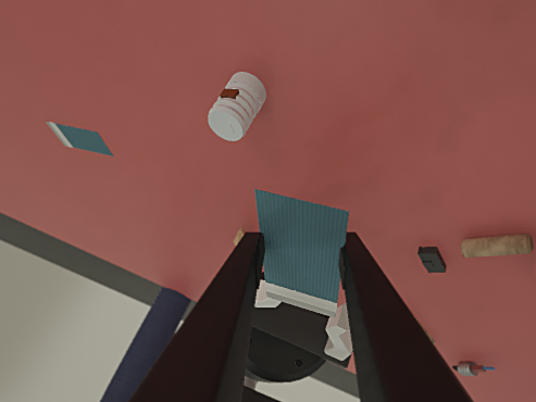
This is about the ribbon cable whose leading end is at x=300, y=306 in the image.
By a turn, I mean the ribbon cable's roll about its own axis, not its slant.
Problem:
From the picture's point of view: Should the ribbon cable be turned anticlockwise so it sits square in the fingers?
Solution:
Yes
